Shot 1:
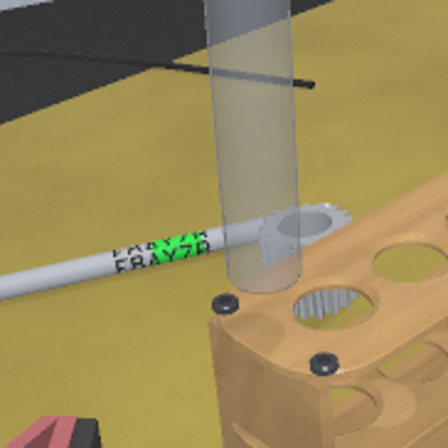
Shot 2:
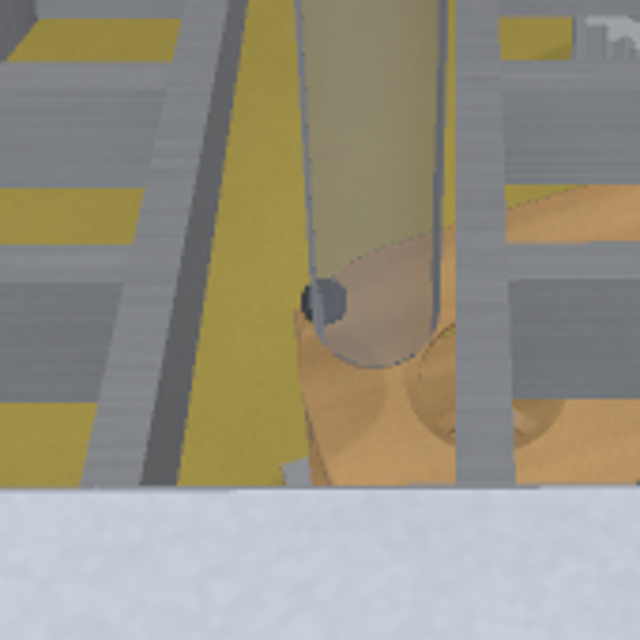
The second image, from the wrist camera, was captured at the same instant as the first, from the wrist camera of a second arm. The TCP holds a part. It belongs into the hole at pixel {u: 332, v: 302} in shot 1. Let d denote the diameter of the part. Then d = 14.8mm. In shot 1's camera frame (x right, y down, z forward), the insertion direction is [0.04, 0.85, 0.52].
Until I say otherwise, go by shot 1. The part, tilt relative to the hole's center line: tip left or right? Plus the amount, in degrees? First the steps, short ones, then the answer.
Tip at (264, 275)
50 mm back along its center line: (249, 36)
If it were straight, that would be at (242, 37)
The difference has a component of 7.0 px right
At about 5.68 px/mm, that's 7.0 / 5.68 = 1.2 mm
Its tail end leans asin(1.2 / 50) = 1° that way, so its tip points left
=> Left, 1 degree
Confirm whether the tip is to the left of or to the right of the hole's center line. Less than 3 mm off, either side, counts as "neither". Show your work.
Tip at (264, 275), hole at (332, 302)
Gap along the axis ≈ 9.1 mm
Pushed straight in, it lands at (268, 313)
Its miss has a component of 64.6 px left
Scale that way ≈ 4.95 px/mm
Offset = 64.6 / 4.95 = 13.1 mm
=> Left
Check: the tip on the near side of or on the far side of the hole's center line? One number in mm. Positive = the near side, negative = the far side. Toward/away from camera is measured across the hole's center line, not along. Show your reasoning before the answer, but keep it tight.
Shot 1: tip at (264, 275), hole at (332, 302)
Shot 2: tip at (376, 313), hole at (487, 373)
Let g be the gap along the axis, d the offset away from shot 1's camera, and s the offset to the right in shot 1
s ≈ -13.1 mm
In shot 1 it looks 6.1 mm out along the axis: 0.83 g + 0.56 d + 0.02 s = 6.1
In shot 2 it looks 6.4 mm out along the axis: 0.47 g + 0.83 d - 0.29 s = 6.4
Solving: g = 9.0 mm, d = -2.0 mm
=> 2.0
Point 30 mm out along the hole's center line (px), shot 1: (324, 171)
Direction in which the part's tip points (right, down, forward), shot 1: [0.02, 0.86, 0.51]
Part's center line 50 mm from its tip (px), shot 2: (372, 50)
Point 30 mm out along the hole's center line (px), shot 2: (489, 233)
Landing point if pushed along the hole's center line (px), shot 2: (378, 353)
